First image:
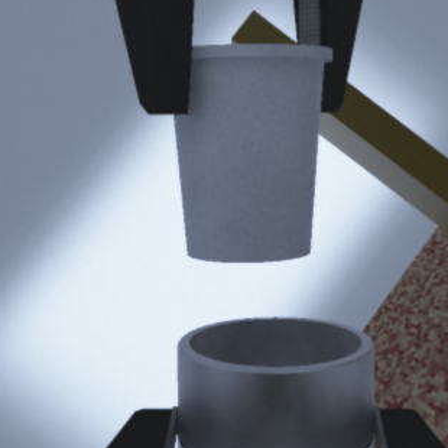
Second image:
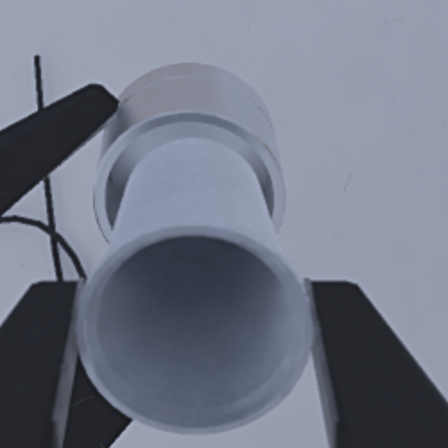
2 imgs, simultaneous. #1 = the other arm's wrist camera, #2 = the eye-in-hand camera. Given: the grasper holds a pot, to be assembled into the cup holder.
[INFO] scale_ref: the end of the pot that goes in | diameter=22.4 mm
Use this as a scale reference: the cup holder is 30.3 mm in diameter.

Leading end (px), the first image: [249, 252]
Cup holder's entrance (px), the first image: [275, 340]
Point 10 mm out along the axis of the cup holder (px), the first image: [275, 284]
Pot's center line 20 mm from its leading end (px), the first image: [247, 142]
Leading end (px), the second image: [193, 201]
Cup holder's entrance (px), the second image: [189, 200]
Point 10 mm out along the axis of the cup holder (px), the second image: [189, 229]
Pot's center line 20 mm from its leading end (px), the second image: [193, 266]
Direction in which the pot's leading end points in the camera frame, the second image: [0.02, -0.24, 0.97]
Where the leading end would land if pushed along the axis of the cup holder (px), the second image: [192, 161]
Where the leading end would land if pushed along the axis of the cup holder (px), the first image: [249, 331]
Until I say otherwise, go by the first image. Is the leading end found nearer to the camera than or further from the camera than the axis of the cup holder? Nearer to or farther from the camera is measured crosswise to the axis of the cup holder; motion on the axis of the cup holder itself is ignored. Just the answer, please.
Further
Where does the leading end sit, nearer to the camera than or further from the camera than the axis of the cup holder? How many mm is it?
5.9 mm further
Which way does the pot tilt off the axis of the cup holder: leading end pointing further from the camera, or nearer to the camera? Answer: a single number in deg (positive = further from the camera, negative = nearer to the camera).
-0.7
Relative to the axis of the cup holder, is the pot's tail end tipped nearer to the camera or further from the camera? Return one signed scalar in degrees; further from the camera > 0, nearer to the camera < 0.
+0.7
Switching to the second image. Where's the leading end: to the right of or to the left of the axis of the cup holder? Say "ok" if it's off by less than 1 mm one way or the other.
ok
